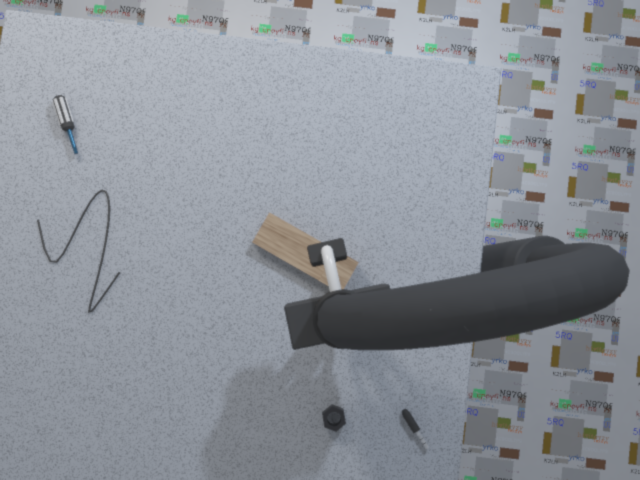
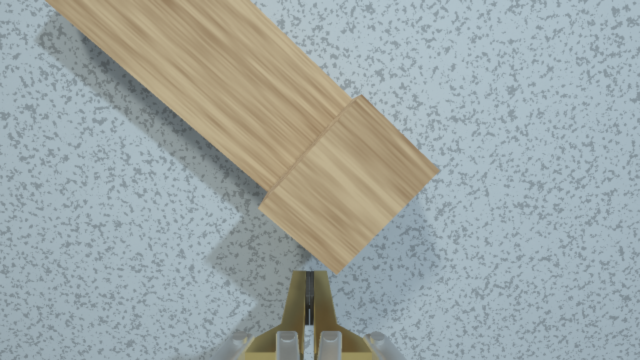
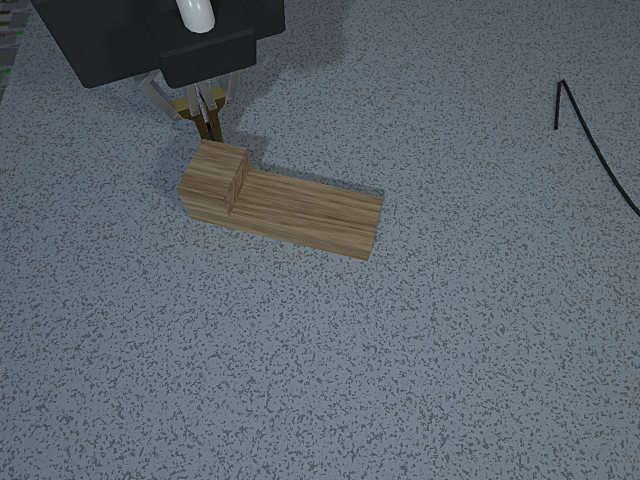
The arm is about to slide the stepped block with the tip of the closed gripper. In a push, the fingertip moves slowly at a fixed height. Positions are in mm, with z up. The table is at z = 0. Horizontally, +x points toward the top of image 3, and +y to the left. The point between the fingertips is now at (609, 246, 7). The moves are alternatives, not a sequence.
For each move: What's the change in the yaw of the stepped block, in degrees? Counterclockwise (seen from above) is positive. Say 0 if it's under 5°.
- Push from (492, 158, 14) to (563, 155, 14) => 40
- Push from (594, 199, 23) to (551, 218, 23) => 20
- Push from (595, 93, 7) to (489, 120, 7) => -34
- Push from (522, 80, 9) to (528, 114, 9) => 0
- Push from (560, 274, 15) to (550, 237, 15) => 0
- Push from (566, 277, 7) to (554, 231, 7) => 0
